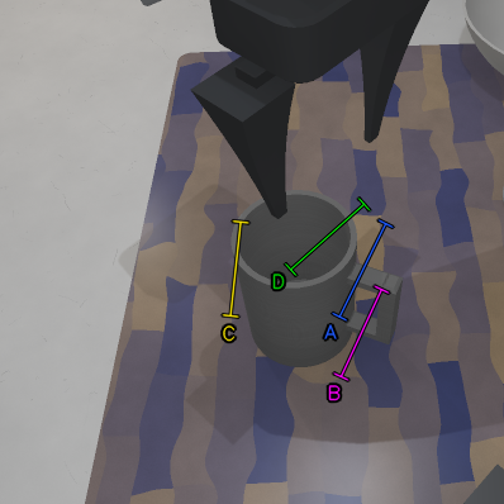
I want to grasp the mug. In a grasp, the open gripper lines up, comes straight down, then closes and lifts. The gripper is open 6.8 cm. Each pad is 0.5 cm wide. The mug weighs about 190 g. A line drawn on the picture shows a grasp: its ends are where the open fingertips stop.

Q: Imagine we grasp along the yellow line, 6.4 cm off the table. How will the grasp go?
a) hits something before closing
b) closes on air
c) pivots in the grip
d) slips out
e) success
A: d
